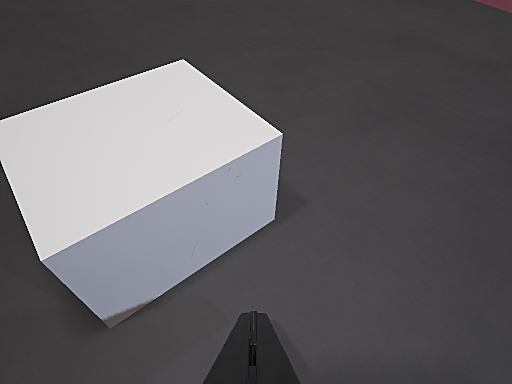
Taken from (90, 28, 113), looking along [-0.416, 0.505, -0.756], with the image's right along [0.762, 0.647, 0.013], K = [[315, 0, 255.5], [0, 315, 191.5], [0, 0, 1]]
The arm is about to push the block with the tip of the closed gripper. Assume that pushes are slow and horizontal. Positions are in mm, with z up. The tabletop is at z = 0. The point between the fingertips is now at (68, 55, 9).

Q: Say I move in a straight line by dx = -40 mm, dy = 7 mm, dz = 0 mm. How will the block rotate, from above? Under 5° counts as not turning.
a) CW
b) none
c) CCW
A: b

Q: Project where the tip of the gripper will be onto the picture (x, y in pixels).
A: (187, 236)

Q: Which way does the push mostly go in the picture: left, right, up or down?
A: up

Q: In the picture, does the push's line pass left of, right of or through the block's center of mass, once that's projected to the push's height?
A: Through it

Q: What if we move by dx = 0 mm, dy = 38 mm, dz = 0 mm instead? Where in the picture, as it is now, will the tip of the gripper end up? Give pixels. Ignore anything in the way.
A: (317, 244)

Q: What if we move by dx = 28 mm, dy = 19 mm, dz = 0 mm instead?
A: (360, 332)
